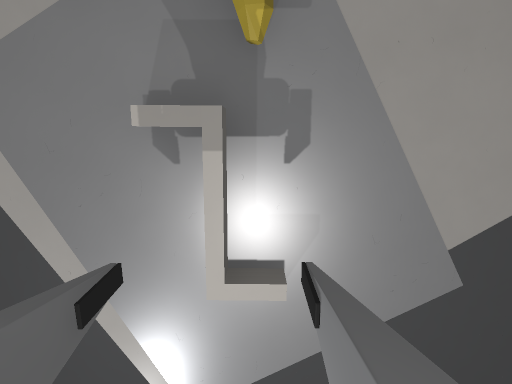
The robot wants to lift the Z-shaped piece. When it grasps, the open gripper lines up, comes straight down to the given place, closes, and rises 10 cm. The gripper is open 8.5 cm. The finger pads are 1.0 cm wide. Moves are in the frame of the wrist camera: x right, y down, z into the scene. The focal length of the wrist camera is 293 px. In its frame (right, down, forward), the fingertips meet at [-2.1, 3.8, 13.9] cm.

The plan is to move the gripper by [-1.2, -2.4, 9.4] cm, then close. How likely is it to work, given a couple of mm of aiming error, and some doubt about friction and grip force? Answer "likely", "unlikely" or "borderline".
borderline

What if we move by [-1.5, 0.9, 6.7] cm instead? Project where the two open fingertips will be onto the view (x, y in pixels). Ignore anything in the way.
[145, 258] and [265, 257]

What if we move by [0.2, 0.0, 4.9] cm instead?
[160, 251] and [292, 250]

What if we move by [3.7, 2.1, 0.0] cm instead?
[199, 315] and [378, 315]

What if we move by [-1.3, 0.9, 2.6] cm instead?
[119, 275] and [270, 274]

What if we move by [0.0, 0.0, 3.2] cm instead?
[147, 257] and [292, 256]

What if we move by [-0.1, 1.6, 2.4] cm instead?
[140, 289] and [292, 289]

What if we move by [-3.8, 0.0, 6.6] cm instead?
[112, 246] and [233, 245]

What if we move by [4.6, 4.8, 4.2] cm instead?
[226, 331] and [364, 331]
